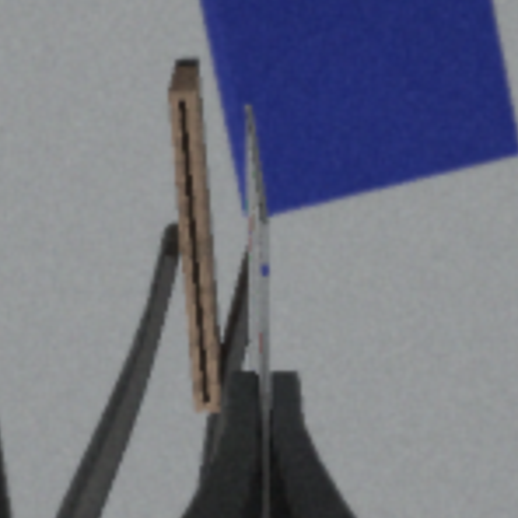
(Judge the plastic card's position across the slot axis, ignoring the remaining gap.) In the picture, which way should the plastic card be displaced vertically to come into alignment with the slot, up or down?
Down

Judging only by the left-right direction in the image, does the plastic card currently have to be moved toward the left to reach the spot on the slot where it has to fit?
Yes

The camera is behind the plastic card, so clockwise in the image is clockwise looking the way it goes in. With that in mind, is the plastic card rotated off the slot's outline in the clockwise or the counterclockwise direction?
It's rotated off in the clockwise direction.

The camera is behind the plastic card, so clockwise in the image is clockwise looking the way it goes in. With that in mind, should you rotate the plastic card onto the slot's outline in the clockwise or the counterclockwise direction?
Rotate it in the counterclockwise direction.
